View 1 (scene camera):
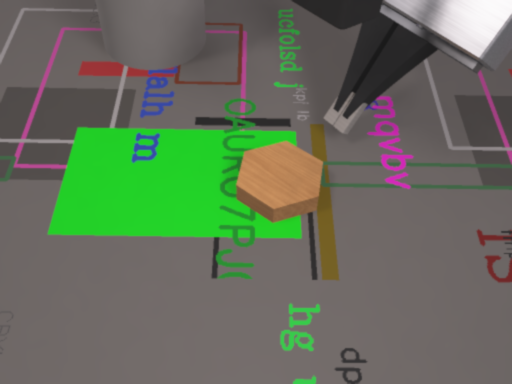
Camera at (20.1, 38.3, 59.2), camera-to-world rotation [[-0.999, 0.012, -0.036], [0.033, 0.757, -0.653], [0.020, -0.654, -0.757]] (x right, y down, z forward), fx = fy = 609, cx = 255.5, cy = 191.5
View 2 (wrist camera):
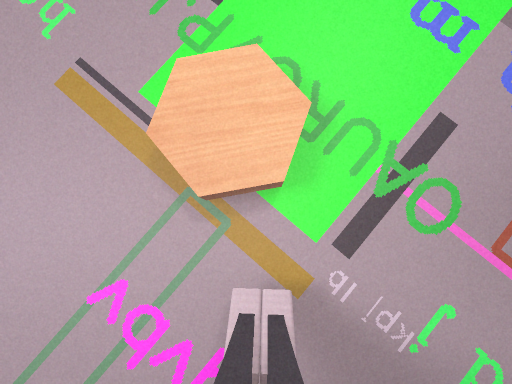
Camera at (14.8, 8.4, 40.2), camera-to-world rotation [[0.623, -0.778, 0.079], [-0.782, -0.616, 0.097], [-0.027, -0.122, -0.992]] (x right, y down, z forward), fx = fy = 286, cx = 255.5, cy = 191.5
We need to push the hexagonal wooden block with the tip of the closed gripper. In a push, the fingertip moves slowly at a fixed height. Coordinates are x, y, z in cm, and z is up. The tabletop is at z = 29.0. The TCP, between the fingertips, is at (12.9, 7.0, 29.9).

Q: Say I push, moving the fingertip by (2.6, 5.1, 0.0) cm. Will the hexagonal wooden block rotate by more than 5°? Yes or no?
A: Yes

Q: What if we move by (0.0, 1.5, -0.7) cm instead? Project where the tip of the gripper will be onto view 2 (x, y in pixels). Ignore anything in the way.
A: (229, 264)
